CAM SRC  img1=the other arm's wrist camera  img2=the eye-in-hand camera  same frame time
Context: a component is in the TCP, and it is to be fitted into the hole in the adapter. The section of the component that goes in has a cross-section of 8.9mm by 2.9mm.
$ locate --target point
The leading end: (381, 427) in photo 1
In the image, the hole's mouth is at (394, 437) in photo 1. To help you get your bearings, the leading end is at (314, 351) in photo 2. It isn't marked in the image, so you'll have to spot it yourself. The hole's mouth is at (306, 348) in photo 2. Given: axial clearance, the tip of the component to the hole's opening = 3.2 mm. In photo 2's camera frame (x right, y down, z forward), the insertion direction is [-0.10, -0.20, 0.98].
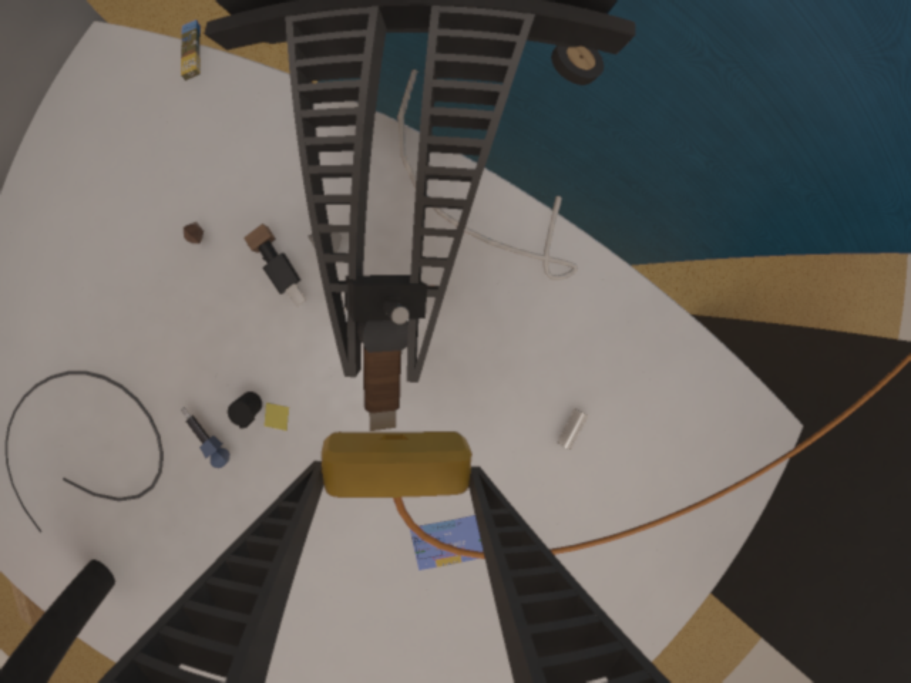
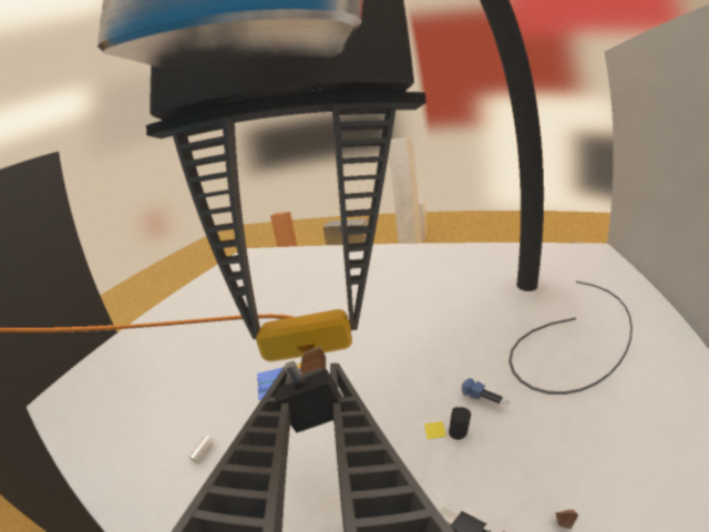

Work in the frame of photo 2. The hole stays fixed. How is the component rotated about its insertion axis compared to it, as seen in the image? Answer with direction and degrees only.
counterclockwise 14 degrees
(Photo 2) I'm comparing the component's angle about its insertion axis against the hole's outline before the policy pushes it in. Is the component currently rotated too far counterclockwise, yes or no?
Yes.
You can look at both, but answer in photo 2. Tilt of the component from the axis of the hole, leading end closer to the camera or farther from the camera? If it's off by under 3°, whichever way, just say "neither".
neither
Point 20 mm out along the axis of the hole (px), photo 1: (394, 380)
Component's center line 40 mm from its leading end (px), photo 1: (383, 305)
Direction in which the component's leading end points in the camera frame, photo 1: [-0.08, 0.94, 0.32]
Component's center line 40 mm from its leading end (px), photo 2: (311, 398)
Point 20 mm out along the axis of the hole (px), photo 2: (304, 369)
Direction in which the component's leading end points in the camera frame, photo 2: [-0.09, -0.16, 0.98]
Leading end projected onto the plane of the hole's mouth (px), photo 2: (314, 348)
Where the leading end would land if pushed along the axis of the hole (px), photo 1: (381, 436)
